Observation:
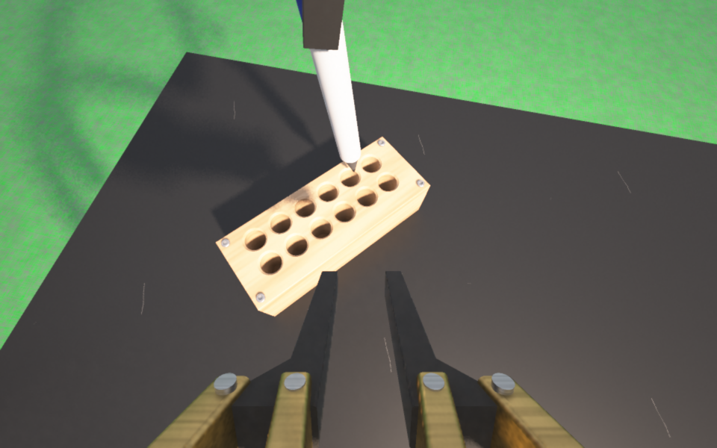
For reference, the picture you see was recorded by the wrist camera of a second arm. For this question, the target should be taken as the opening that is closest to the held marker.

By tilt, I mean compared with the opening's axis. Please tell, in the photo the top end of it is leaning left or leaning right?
left

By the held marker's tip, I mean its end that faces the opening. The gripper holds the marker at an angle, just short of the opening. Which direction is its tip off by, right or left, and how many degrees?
Right, 6 degrees

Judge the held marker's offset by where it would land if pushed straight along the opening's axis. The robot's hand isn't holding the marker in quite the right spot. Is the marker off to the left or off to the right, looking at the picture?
It's off to the right.

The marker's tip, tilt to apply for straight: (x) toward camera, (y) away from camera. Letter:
x

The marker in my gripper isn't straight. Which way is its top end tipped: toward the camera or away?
Toward the camera.
